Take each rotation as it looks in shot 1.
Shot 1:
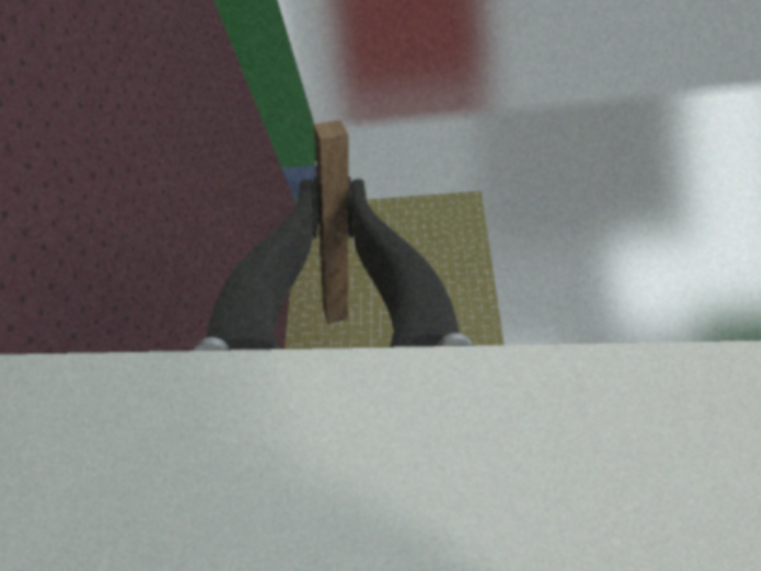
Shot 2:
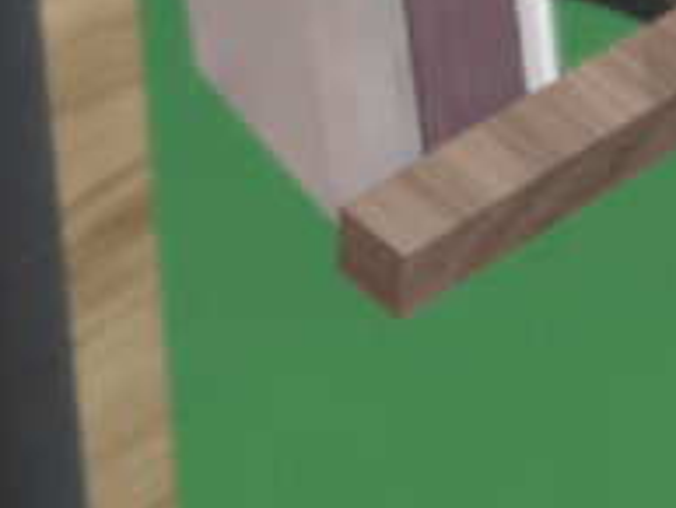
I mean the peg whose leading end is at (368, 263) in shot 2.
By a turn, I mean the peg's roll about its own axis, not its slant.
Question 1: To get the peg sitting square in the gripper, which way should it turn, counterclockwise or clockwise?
clockwise

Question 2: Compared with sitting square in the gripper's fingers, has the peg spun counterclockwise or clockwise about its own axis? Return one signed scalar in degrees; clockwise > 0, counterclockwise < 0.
-15

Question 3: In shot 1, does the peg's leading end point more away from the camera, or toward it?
away
